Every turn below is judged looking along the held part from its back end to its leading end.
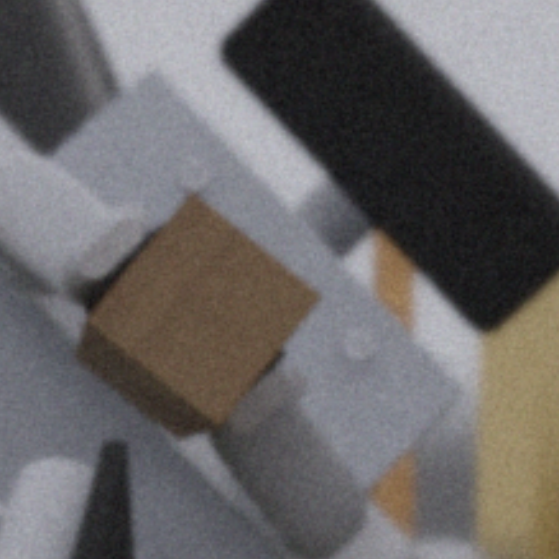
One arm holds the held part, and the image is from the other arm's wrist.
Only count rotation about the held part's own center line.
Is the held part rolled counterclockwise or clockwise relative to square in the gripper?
Clockwise
